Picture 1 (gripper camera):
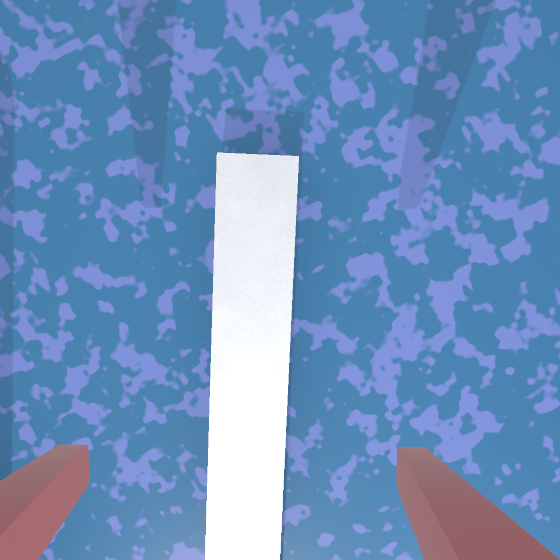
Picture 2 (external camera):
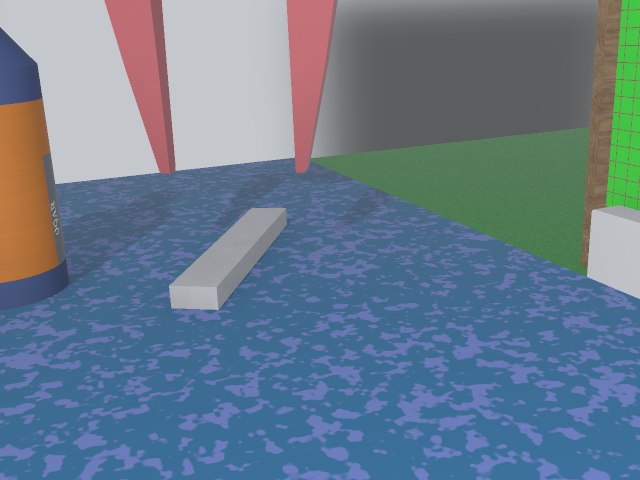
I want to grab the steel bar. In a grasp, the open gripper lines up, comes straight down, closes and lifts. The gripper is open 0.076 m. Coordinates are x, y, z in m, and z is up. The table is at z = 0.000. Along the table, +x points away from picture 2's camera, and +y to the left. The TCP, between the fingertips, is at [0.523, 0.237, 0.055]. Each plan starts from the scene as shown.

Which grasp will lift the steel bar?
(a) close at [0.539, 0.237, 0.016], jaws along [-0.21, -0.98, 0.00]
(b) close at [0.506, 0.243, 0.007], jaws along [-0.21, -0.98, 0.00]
(b)

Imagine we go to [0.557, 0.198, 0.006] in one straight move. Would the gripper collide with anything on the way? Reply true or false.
true

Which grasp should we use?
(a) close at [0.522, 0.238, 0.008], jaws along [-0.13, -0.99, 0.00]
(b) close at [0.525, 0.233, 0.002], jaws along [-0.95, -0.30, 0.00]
(a)
